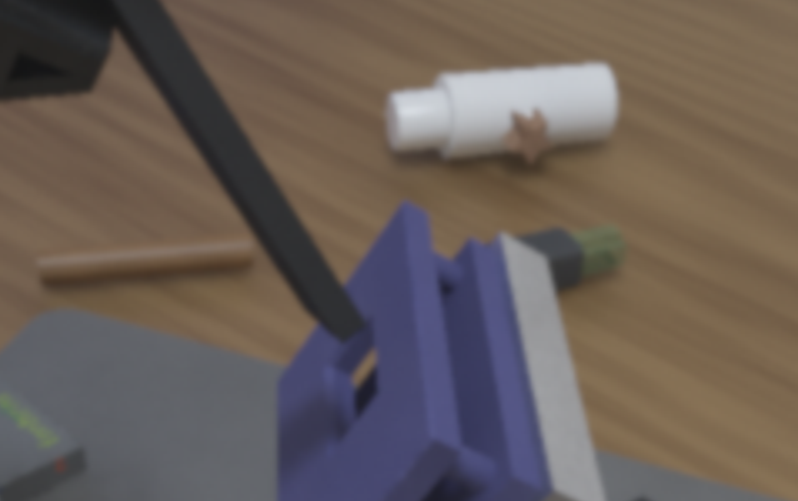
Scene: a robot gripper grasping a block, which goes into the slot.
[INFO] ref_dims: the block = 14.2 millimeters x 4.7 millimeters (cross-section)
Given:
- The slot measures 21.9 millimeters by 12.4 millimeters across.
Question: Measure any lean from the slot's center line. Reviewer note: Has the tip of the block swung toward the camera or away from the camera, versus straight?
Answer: The tip has swung 15° away from the camera.

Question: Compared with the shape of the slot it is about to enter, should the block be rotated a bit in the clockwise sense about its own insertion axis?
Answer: Yes

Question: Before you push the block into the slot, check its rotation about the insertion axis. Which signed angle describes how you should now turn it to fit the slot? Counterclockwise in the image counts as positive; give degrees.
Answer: -25°

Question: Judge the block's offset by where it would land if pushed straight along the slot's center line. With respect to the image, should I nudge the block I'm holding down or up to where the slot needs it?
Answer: down

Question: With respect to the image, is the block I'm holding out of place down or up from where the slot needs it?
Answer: up

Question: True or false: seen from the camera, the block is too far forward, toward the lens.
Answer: True

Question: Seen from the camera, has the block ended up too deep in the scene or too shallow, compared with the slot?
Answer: Too shallow

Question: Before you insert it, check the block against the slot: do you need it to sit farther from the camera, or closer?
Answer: Farther

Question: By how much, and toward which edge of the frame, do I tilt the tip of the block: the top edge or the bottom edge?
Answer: 26° toward the top edge

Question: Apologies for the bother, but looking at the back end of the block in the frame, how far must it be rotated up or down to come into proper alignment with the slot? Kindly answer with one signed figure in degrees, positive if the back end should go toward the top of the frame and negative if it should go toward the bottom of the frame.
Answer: -26°

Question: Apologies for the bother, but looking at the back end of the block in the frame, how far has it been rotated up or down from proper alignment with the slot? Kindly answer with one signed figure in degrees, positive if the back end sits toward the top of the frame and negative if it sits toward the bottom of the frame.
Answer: +26°
